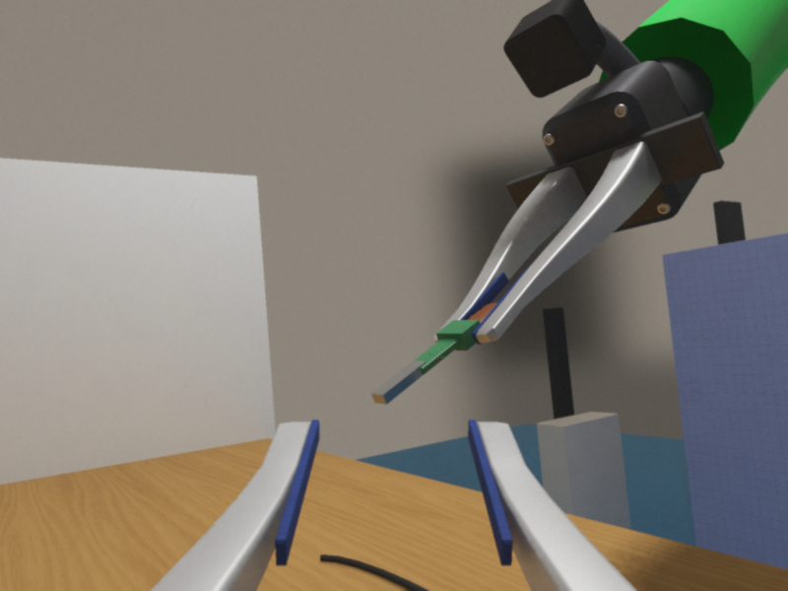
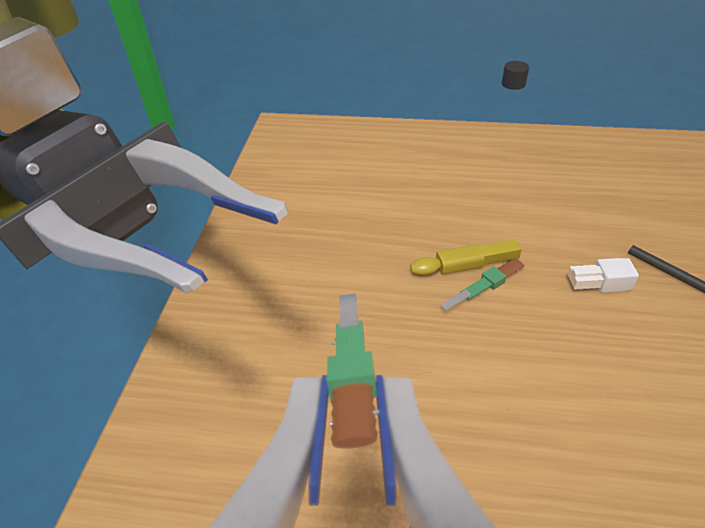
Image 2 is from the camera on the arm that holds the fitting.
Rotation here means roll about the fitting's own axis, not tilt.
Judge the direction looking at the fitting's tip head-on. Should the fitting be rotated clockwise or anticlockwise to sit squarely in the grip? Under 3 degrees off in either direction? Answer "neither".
Anticlockwise
